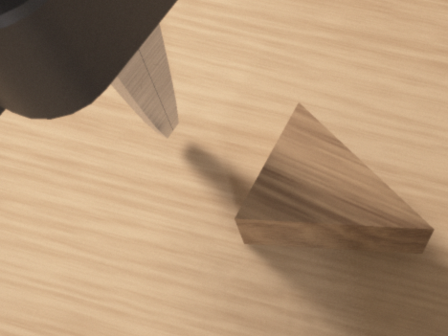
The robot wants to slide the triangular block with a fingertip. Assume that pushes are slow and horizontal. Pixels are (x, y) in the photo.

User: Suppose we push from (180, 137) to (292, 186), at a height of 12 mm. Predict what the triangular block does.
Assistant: It slides along with almost no turn.
